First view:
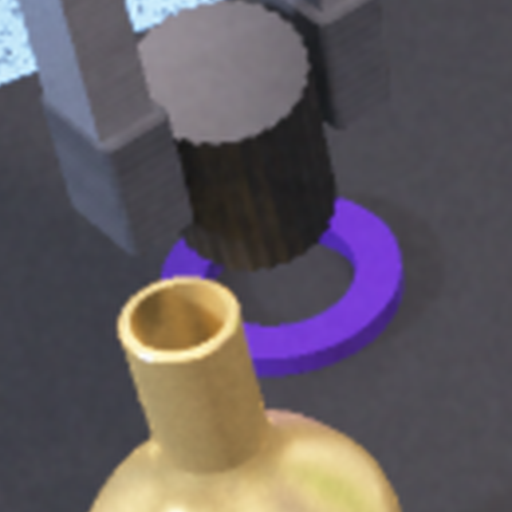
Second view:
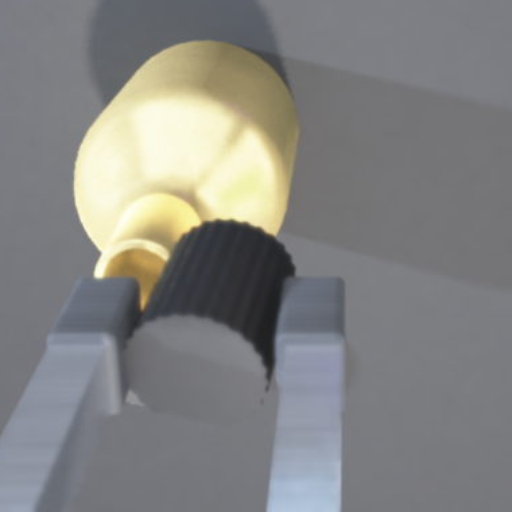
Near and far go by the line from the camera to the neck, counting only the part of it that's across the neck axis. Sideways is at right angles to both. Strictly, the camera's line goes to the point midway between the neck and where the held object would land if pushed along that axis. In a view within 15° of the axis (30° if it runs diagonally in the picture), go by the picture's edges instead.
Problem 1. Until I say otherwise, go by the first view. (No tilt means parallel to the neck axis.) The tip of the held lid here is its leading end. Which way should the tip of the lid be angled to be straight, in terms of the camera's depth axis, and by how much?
Toward the camera, 12°
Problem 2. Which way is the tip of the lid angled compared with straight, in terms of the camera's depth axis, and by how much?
Away from the camera, 12°
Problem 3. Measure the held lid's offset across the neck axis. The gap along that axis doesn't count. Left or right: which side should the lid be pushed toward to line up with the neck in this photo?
left
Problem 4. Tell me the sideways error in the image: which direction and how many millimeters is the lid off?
Right, 12.3 mm
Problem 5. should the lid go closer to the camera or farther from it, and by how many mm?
closer to the camera, 11.1 mm
